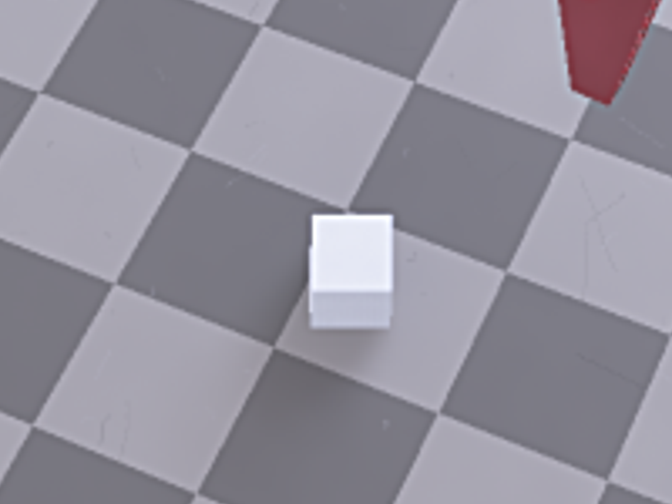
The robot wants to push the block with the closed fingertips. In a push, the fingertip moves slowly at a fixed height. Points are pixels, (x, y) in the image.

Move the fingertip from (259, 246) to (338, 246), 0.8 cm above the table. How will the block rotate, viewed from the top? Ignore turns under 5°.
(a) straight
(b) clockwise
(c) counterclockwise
b
